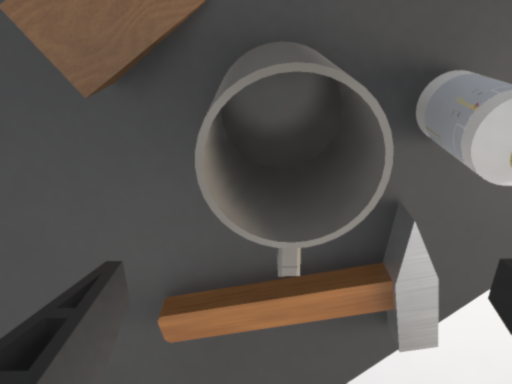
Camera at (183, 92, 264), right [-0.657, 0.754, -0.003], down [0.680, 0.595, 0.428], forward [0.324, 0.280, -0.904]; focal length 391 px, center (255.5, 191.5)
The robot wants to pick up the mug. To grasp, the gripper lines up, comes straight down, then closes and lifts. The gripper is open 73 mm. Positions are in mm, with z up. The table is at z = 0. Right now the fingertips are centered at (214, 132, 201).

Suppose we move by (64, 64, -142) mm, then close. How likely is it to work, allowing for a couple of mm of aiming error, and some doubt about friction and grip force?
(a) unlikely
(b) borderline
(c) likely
c

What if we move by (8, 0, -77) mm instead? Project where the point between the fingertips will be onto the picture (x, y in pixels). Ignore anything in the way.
(270, 166)

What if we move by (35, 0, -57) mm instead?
(221, 239)

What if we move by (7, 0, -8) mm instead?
(284, 276)

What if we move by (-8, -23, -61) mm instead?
(252, 105)

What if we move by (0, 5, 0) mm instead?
(325, 292)

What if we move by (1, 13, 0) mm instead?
(349, 315)

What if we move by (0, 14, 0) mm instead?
(358, 315)
